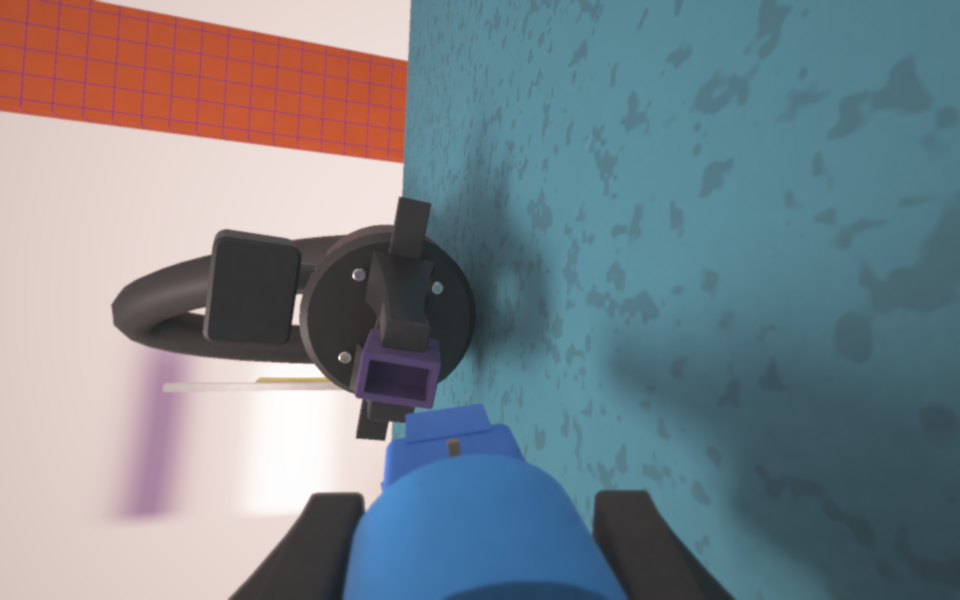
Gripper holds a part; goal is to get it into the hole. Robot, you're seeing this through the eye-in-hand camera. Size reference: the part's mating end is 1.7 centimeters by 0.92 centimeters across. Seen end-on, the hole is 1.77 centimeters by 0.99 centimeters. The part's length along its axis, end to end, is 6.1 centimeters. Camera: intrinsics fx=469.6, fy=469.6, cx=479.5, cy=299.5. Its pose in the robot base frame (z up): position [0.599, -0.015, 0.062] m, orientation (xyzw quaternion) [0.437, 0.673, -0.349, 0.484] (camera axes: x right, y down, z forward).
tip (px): (446, 426)
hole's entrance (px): (398, 380)
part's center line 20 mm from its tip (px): (455, 476)
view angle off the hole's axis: 22 deg
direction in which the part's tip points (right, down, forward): [-0.15, -0.19, 0.97]
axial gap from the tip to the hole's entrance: 30 mm
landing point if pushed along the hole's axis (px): (441, 376)

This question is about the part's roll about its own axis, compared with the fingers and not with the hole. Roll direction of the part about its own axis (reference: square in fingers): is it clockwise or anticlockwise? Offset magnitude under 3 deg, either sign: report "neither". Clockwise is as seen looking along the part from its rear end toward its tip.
anticlockwise

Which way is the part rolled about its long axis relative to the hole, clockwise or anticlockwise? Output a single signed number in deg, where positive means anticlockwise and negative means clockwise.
17

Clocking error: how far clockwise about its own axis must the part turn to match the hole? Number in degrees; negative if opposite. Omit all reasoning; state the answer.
17

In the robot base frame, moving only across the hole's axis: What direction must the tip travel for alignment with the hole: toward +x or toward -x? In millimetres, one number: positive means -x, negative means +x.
-2

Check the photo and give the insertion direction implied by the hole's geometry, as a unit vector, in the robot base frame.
[0.15, -0.98, -0.15]

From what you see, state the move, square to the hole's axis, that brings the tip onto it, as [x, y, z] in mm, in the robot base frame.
[2.3, -1.5, 11.8]

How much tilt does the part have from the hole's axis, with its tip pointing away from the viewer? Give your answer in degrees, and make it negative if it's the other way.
2

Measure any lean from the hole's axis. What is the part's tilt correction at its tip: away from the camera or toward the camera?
The tip needs 2° toward the camera.

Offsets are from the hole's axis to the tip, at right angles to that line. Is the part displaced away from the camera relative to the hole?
No

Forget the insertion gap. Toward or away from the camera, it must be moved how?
Away from the camera

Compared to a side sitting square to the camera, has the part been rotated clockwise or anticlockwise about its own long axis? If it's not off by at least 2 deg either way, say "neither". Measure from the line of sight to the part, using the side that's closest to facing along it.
clockwise

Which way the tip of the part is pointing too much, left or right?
It points too much to the left.

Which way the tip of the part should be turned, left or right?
It should be turned to the right.
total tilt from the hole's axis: 2 deg
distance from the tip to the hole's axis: 12 mm
